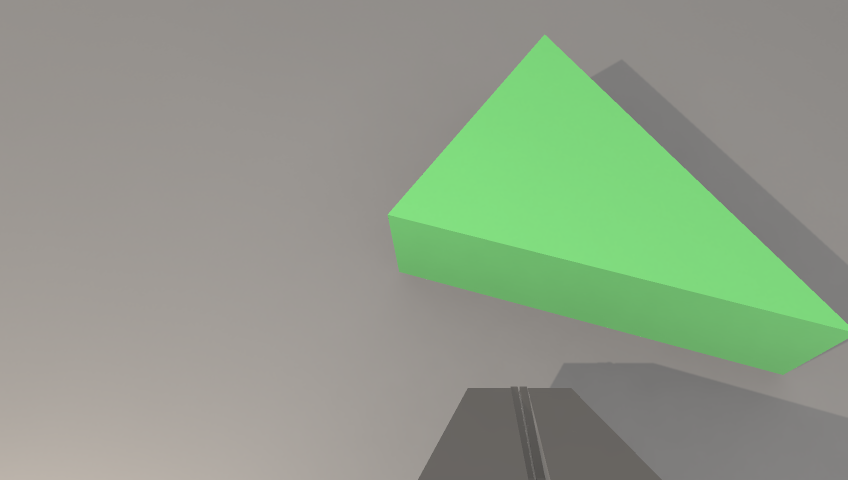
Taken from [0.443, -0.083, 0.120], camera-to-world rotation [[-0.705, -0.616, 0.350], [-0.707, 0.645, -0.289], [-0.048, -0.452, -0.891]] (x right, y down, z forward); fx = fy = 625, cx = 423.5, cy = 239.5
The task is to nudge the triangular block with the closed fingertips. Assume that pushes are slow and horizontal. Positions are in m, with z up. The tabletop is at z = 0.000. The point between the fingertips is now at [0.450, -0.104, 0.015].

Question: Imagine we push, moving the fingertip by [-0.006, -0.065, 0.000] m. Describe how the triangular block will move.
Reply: It slides, and turns counterclockwise by about 45° (seen from above).
